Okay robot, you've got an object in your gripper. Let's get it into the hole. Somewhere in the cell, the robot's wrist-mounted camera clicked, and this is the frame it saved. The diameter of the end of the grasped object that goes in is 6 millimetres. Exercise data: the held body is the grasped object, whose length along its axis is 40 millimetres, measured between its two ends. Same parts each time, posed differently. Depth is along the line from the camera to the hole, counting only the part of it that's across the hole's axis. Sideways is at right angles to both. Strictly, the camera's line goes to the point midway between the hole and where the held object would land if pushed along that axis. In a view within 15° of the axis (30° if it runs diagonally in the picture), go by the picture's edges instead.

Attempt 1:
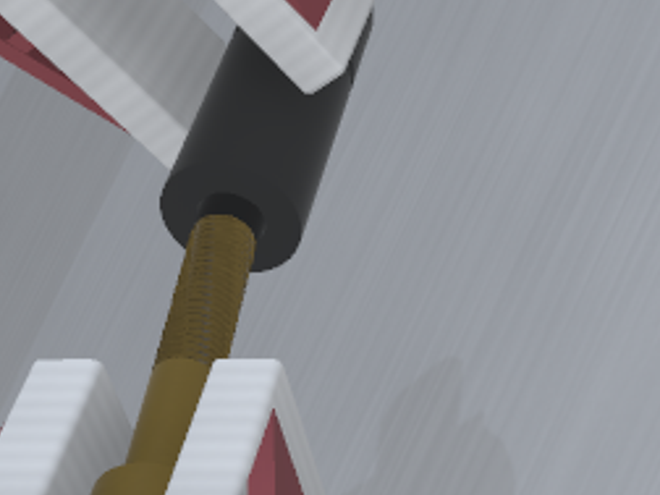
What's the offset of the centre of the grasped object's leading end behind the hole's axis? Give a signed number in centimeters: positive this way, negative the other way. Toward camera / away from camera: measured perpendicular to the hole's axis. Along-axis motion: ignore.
0.02
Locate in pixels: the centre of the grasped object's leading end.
(224, 238)

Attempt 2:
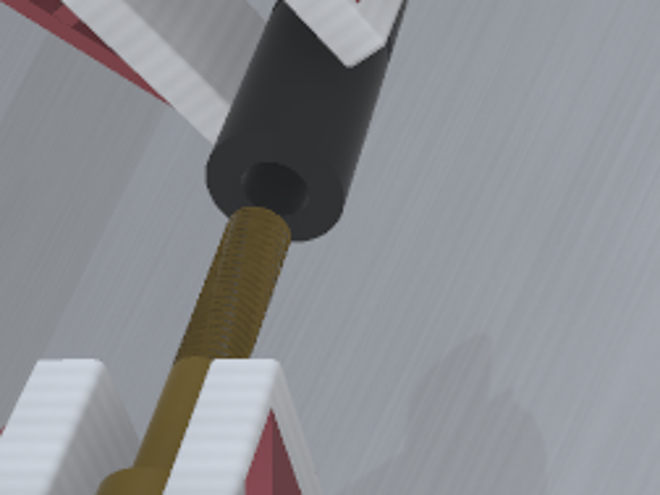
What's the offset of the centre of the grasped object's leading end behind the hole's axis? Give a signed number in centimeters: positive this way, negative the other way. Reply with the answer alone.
0.00
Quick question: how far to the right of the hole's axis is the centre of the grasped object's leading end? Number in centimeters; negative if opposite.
0.00
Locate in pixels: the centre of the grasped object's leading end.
(260, 229)
